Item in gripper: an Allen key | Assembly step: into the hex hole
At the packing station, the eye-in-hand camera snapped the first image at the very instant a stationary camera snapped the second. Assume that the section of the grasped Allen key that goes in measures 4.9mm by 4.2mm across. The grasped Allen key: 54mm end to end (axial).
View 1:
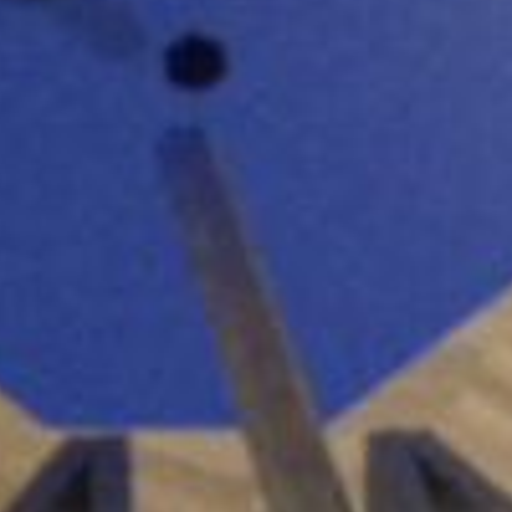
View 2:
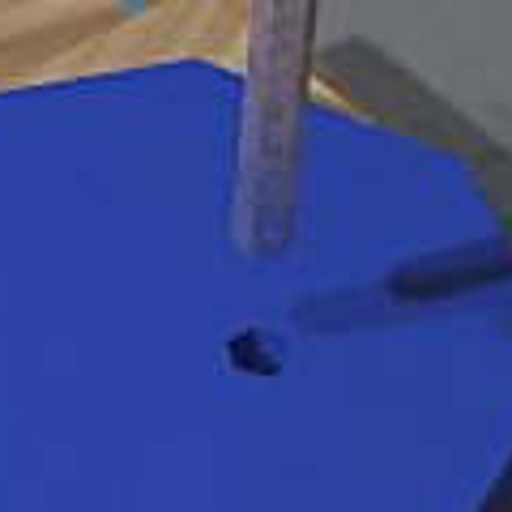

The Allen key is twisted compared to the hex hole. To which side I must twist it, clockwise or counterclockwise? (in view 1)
Clockwise

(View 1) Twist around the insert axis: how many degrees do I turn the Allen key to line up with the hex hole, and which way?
24°, clockwise

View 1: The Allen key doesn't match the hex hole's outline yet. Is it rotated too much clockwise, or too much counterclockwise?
It's rotated too much counterclockwise.

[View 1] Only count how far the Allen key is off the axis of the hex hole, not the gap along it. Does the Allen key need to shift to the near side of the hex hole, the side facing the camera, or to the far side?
near

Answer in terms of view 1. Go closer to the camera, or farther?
Closer.

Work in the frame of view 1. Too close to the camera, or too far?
Too far.

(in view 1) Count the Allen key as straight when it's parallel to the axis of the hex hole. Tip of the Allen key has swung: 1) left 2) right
1

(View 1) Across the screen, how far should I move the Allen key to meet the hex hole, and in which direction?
1.2 mm to the right
